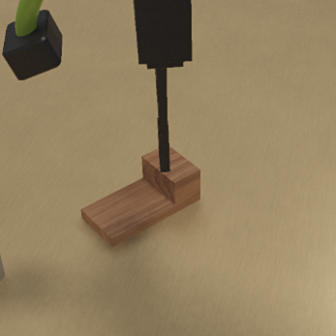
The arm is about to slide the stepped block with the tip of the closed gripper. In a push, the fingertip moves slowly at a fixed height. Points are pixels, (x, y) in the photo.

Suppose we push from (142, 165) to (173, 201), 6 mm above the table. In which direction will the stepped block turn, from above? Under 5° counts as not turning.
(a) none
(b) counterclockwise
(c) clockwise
c
